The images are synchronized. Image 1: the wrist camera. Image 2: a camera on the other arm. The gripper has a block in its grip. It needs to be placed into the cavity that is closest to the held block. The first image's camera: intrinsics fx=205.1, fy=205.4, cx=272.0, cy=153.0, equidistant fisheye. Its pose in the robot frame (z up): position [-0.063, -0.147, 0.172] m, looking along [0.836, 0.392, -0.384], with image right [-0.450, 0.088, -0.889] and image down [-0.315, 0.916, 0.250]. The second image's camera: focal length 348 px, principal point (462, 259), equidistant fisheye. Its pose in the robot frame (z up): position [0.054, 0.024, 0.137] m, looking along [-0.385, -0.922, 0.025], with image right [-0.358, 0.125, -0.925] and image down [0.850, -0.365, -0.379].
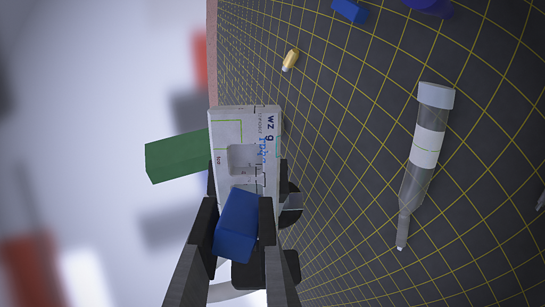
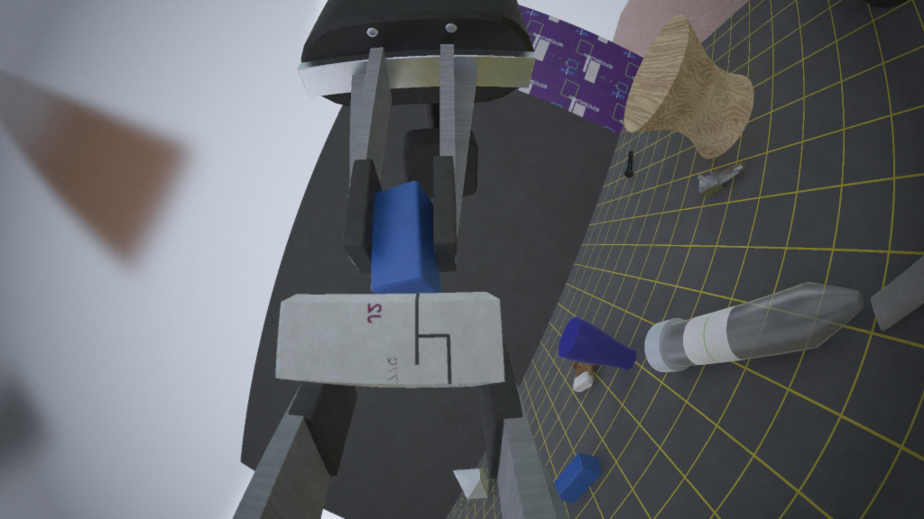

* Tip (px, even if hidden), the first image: (243, 203)
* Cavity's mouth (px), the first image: (247, 197)
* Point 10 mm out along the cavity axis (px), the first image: (247, 207)
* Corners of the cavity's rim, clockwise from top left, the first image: (231, 184), (263, 184), (263, 209), (233, 210)
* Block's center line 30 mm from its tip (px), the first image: (234, 237)
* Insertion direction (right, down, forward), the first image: [-0.06, -0.39, 0.92]
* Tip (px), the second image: (407, 294)
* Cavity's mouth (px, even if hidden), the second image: (411, 330)
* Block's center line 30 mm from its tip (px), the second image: (404, 214)
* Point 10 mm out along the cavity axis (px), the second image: (411, 296)
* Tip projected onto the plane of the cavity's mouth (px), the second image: (407, 333)
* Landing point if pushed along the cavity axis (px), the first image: (244, 191)
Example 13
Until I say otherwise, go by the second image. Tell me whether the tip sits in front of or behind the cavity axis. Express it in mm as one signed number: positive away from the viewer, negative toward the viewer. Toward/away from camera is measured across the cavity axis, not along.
4.9
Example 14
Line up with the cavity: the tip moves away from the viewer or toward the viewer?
Toward
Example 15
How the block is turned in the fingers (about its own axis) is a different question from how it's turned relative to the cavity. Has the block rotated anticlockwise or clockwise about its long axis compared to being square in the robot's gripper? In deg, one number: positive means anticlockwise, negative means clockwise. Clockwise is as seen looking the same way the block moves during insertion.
-19
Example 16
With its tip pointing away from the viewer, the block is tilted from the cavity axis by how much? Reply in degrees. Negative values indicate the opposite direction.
-7
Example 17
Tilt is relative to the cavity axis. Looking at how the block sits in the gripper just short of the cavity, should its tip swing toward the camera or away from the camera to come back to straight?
Its tip should swing 7° away from the camera.
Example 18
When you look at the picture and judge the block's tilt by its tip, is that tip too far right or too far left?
The tip is too far right.
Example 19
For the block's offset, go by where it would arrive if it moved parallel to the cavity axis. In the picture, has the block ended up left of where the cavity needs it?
Yes
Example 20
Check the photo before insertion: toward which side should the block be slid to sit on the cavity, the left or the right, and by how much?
The right, 1.3 mm
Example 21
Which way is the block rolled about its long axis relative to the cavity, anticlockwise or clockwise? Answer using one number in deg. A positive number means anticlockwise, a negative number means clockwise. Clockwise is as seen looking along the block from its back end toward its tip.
-18
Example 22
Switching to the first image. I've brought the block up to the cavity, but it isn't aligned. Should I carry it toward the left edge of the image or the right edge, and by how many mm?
The right edge, 2.4 mm
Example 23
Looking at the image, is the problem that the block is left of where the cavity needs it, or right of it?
It's left of it.
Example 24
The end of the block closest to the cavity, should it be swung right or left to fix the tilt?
It should be swung left.
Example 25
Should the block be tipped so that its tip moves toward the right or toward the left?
Its tip should move toward the left.
